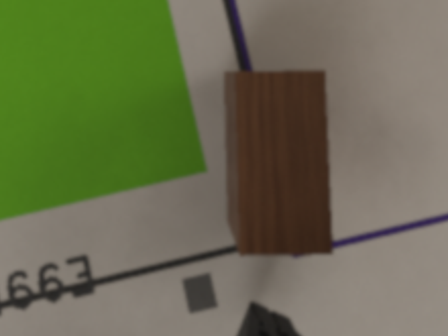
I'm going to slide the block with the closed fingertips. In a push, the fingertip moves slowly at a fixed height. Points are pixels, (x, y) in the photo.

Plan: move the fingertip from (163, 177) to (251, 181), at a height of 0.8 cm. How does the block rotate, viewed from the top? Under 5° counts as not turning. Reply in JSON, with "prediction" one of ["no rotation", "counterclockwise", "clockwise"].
{"prediction": "counterclockwise"}
